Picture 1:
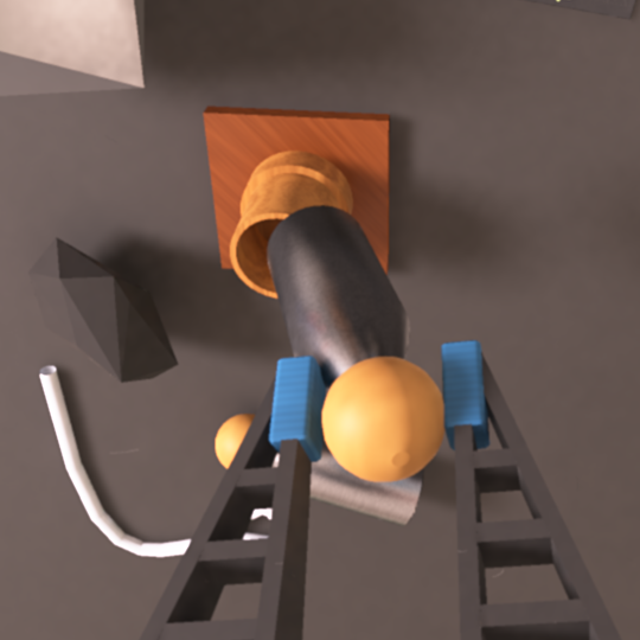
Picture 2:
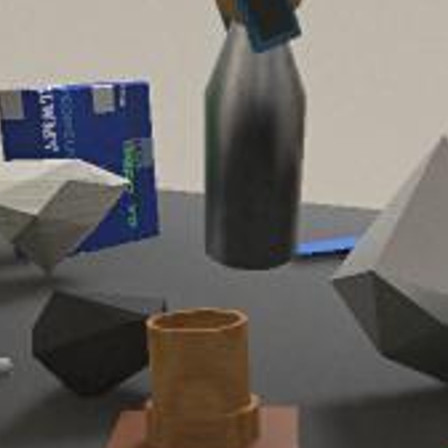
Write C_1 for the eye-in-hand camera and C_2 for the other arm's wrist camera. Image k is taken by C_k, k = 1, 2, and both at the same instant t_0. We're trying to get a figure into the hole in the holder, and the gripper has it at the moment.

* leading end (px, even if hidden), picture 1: (317, 250)
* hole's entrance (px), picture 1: (280, 257)
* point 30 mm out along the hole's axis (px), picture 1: (253, 334)
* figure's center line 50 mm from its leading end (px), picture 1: (373, 392)
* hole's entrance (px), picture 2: (196, 320)
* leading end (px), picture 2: (251, 248)
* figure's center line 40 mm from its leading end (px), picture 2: (256, 65)
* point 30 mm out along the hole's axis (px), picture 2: (188, 189)
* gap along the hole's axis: 0.018 m
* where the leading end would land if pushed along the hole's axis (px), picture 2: (254, 329)
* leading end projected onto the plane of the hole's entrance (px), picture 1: (328, 207)

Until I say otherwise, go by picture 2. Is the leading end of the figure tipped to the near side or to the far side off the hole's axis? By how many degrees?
far side, 19°

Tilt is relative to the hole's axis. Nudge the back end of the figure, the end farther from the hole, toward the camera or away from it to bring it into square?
Away from it

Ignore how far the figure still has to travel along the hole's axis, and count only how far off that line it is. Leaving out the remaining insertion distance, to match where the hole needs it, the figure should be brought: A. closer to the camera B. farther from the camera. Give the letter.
B
